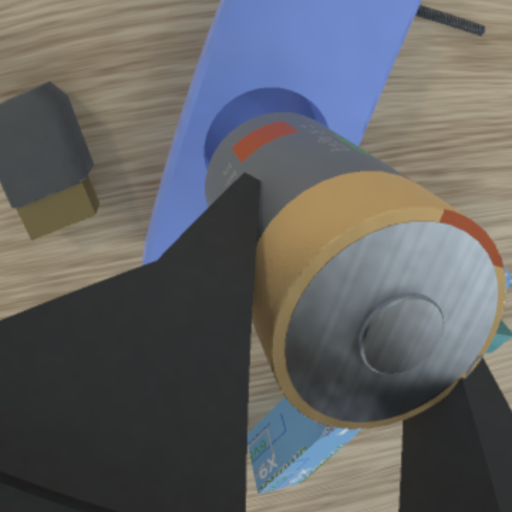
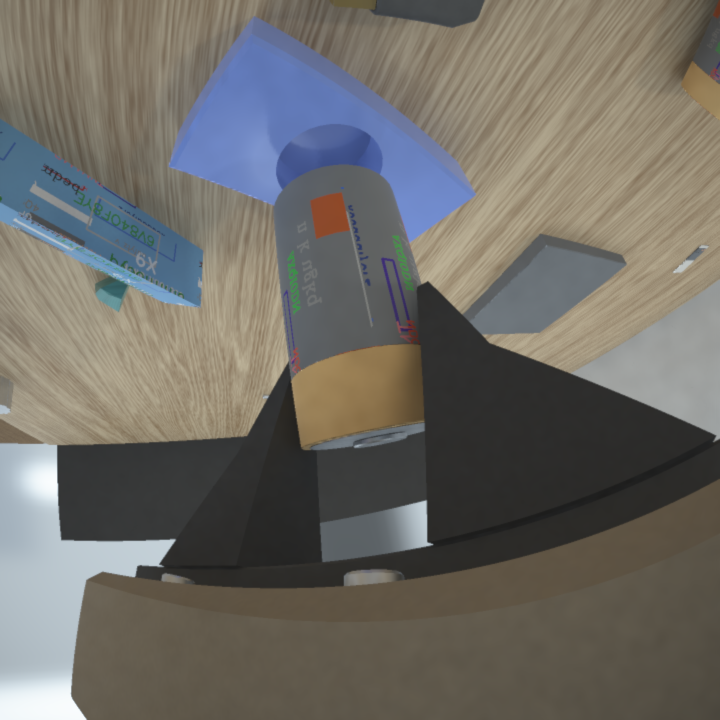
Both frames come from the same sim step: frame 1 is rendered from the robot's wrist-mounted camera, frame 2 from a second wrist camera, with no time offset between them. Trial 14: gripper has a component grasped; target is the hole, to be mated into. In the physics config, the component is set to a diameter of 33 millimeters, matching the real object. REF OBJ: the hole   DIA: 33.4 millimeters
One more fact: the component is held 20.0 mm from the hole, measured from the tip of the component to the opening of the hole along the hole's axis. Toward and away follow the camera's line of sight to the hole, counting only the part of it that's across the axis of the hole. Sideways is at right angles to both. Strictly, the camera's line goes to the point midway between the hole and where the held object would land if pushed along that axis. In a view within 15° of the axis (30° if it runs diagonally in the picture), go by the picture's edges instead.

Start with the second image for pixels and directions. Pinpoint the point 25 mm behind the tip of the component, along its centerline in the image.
(349, 286)
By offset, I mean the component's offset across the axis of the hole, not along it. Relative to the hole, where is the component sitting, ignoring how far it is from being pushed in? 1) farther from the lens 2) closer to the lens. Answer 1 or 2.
2
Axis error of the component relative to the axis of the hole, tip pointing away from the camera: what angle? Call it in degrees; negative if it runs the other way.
-5
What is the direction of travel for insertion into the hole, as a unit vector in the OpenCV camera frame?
[-0.19, -0.91, 0.37]
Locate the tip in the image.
(334, 208)
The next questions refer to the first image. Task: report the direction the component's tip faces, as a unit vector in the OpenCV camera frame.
[-0.35, -0.46, 0.81]
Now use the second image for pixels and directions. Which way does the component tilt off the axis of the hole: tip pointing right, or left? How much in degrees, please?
1 degree right
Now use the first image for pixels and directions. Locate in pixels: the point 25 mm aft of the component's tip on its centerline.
(311, 225)
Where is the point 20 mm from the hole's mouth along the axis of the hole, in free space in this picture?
(282, 175)
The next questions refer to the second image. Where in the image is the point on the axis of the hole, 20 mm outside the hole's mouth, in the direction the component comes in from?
(340, 211)
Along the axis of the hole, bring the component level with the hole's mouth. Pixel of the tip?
(324, 165)
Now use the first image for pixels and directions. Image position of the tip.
(278, 184)
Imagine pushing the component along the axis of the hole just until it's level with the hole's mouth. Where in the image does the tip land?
(265, 159)
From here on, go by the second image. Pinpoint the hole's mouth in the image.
(330, 168)
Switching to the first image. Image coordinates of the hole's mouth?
(268, 151)
